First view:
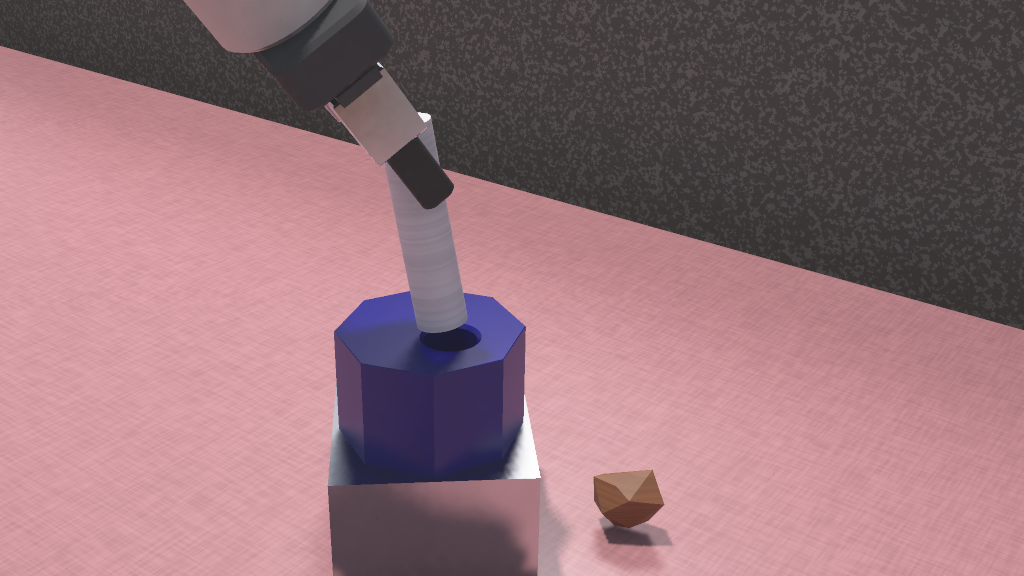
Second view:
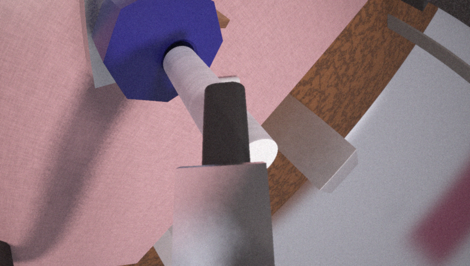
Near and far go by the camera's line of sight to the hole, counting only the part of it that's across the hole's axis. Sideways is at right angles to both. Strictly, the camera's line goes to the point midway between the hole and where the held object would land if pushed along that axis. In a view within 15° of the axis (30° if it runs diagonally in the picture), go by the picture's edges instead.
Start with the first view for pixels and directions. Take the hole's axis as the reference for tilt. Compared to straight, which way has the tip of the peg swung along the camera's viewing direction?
Toward the camera
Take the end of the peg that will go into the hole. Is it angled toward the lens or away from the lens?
Toward the lens
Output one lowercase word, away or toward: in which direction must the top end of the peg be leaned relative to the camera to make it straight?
toward
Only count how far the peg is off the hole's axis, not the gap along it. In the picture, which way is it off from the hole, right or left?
left
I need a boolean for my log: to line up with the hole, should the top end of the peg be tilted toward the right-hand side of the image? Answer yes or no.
yes
